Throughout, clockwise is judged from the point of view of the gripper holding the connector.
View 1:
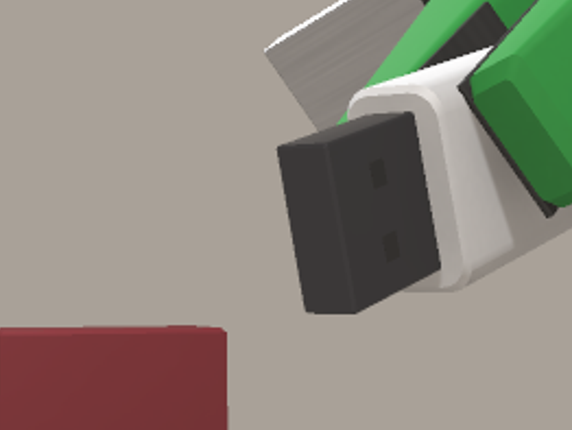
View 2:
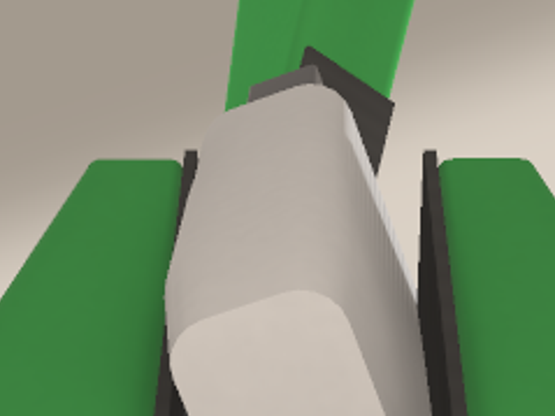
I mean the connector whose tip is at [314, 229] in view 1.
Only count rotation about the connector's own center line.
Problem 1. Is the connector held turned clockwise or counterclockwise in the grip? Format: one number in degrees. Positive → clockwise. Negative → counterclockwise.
-20

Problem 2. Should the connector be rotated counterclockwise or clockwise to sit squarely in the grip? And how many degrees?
clockwise, 20°
